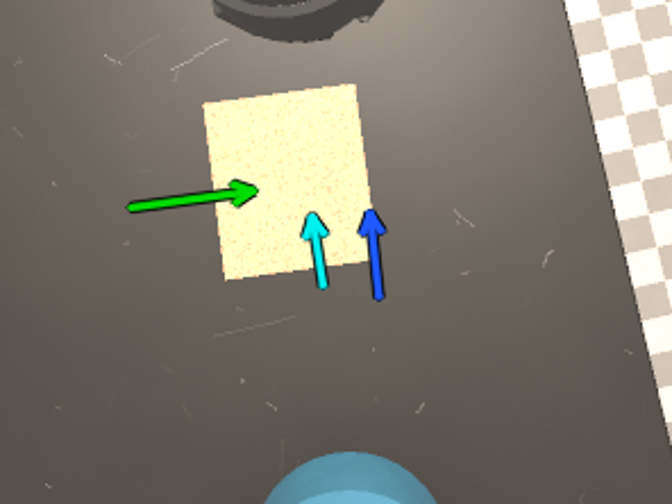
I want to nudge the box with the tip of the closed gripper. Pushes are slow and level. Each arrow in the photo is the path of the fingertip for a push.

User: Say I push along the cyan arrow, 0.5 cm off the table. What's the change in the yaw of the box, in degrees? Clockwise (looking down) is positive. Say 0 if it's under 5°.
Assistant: 0

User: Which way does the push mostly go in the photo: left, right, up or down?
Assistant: up
